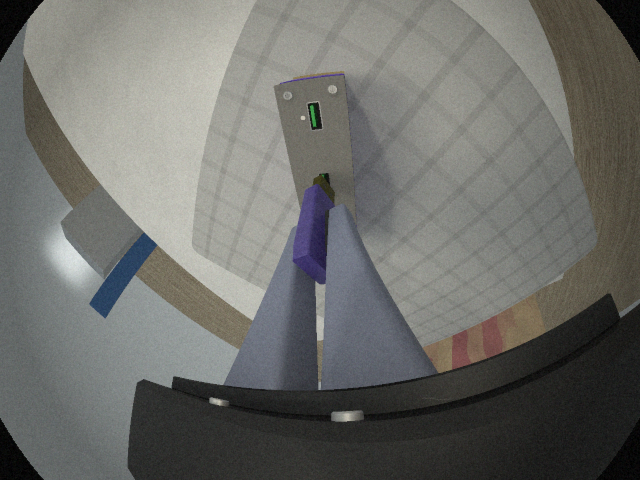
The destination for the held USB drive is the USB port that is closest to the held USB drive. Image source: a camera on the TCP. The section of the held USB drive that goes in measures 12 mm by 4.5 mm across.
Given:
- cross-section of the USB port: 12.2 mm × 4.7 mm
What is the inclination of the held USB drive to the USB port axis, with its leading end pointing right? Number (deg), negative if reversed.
0.4
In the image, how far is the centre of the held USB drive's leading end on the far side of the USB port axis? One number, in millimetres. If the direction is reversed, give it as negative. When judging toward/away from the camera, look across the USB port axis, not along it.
-1.5
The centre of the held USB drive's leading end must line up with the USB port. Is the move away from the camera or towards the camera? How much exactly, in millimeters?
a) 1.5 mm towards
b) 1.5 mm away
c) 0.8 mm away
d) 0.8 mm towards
b
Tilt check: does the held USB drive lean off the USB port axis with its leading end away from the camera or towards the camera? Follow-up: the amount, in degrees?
5.6° towards
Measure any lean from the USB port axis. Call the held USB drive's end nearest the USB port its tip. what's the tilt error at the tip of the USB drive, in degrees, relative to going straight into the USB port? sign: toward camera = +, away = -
+5.6°
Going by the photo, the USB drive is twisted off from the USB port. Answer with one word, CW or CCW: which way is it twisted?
CCW
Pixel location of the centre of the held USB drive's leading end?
(324, 185)
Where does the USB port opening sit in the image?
(325, 184)
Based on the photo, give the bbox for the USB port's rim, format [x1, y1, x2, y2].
[318, 172, 331, 195]
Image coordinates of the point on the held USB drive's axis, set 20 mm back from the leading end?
(321, 213)
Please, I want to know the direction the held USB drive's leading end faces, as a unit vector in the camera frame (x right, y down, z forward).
[0.08, -0.74, 0.67]
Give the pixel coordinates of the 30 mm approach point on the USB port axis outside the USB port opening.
(321, 221)
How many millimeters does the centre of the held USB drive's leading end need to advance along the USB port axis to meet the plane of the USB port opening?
3.8 mm
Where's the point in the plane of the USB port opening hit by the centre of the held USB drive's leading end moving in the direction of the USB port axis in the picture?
(324, 181)
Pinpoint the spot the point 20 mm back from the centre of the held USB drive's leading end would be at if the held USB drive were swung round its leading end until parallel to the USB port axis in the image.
(322, 209)
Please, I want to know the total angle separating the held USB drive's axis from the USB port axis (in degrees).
5.6
